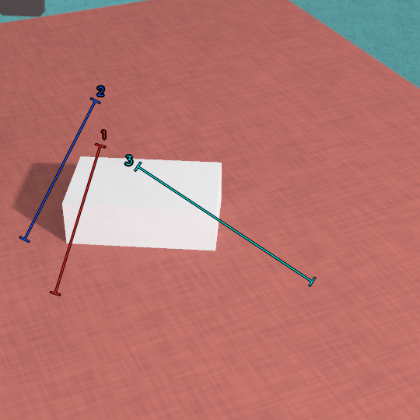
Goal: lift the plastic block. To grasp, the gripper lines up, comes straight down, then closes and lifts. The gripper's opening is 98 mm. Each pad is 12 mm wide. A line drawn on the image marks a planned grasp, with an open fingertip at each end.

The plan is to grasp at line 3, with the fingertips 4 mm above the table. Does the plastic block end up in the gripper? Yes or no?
No
